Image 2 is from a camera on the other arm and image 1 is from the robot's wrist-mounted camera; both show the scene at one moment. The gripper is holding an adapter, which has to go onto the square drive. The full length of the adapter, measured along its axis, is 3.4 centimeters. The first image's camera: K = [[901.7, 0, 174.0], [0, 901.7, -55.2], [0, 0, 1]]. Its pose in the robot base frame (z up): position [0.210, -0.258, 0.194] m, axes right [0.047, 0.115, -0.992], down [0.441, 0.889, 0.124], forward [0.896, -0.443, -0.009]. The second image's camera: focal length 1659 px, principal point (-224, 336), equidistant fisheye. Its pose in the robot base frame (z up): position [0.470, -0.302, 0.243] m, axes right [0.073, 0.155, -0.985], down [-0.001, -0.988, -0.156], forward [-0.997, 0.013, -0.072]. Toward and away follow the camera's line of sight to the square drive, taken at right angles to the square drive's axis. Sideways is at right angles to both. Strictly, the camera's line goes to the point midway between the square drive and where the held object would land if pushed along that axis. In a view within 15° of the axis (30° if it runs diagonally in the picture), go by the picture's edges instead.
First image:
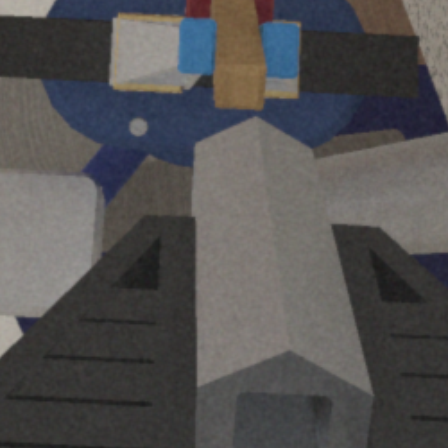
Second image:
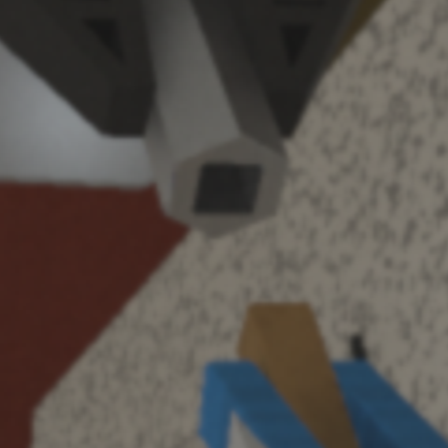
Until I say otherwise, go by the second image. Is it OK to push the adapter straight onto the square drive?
Yes. It's lined up and straight, so slide it straight on.
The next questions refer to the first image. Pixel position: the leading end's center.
(250, 174)
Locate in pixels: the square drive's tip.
(241, 90)
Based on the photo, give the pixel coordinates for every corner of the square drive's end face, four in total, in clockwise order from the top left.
(221, 70), (263, 72), (259, 109), (219, 107)
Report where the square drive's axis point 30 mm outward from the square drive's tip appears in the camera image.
(257, 231)
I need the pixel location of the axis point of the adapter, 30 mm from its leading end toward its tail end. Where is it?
(276, 390)
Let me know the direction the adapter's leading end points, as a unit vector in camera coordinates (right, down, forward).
[0.02, -0.30, 0.95]
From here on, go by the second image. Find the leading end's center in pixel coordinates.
(227, 189)
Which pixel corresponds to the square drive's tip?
(271, 321)
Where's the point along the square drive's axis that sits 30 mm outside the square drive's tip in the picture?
(207, 130)
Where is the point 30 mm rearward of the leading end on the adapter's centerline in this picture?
(172, 29)
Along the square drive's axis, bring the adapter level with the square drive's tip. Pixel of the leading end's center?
(271, 321)
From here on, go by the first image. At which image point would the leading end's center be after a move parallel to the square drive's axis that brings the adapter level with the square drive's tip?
(241, 90)
